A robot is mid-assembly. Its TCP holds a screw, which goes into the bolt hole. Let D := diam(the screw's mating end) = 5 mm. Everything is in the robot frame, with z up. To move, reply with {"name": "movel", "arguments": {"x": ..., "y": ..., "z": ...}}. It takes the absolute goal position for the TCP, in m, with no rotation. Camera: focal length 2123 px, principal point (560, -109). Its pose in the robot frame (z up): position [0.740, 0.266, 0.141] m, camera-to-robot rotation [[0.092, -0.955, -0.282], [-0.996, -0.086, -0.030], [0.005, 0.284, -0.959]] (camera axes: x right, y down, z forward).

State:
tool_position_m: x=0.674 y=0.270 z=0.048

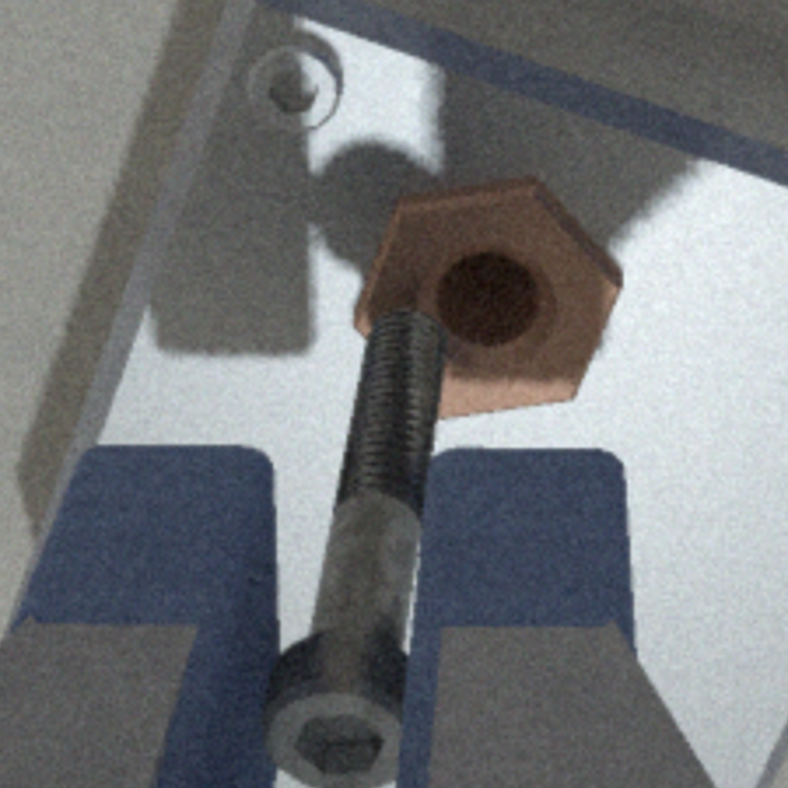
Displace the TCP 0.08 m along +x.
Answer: {"name": "movel", "arguments": {"x": 0.754, "y": 0.270, "z": 0.048}}

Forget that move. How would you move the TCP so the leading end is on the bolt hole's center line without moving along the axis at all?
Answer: {"name": "movel", "arguments": {"x": 0.676, "y": 0.265, "z": 0.048}}
